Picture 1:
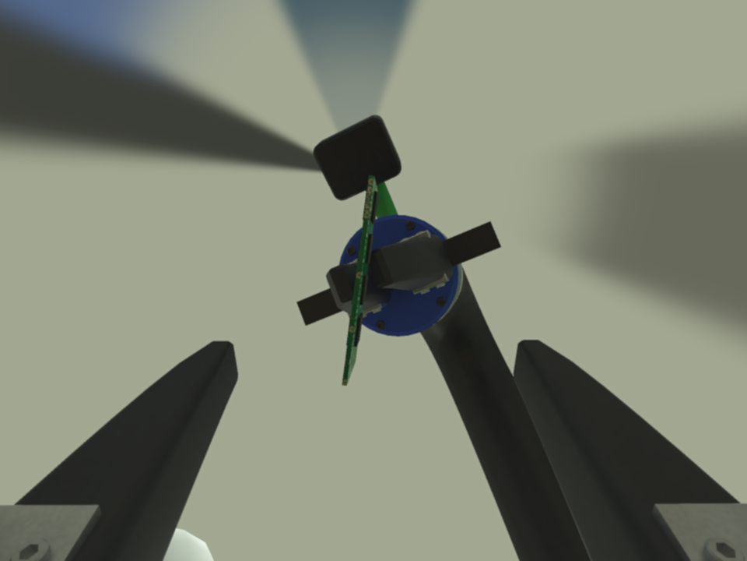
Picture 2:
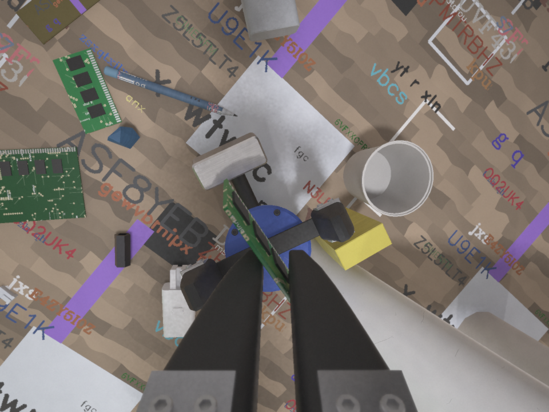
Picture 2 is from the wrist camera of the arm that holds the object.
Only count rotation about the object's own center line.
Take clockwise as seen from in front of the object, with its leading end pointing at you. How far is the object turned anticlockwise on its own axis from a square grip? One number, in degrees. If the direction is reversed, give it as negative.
-30
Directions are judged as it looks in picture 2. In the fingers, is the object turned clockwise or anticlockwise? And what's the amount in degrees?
30 degrees anticlockwise
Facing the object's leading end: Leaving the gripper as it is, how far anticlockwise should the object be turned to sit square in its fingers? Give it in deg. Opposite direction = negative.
30
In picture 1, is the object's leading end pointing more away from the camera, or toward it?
toward
